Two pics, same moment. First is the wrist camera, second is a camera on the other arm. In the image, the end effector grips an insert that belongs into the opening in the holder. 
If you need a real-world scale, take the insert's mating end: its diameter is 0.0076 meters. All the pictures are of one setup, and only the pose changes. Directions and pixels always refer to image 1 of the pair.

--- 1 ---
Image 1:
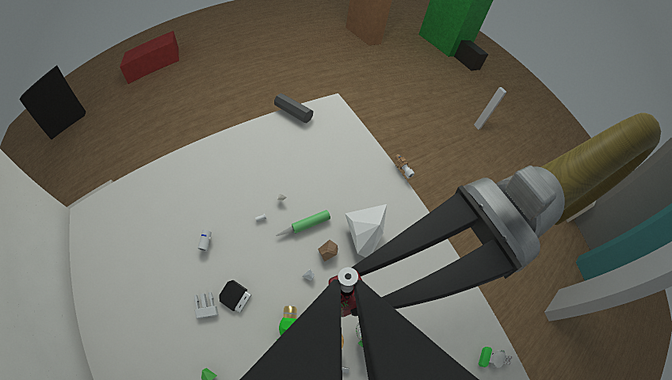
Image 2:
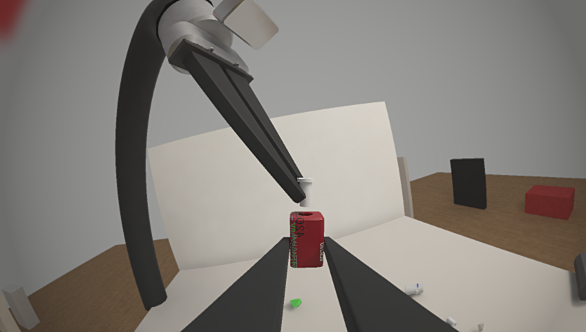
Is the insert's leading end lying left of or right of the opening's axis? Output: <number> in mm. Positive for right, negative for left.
0.0
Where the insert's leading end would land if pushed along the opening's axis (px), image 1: (346, 289)

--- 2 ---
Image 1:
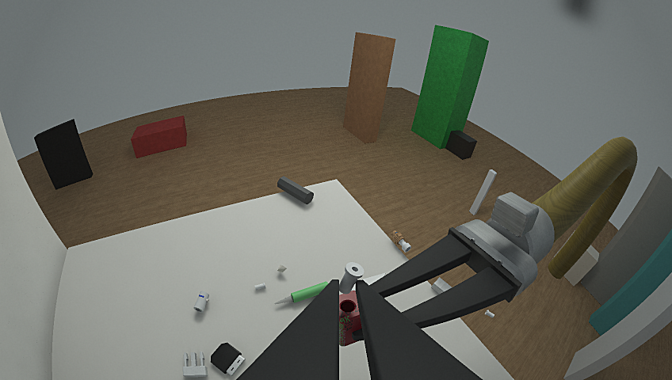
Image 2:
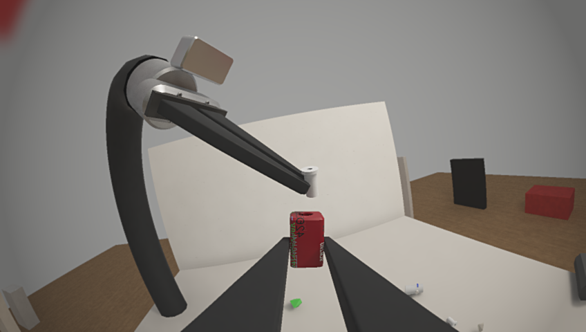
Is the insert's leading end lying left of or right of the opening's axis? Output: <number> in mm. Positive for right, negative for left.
-2.4
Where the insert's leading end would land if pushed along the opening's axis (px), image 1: (343, 301)
